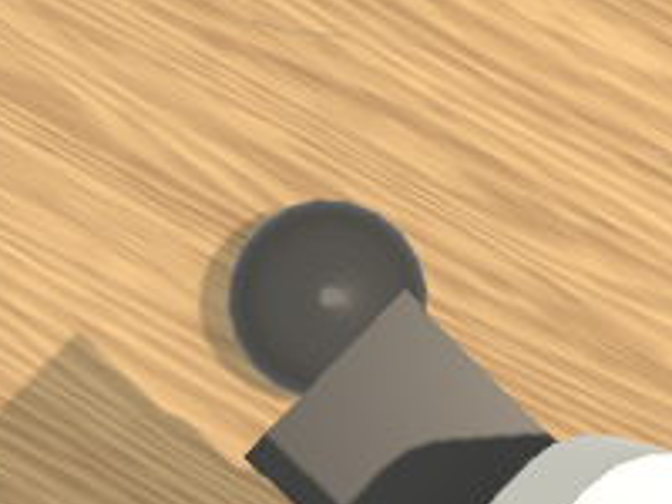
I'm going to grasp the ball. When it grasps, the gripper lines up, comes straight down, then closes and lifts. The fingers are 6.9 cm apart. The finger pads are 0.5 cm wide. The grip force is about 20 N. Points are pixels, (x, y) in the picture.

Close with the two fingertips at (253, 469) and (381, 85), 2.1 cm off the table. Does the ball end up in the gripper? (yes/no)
yes
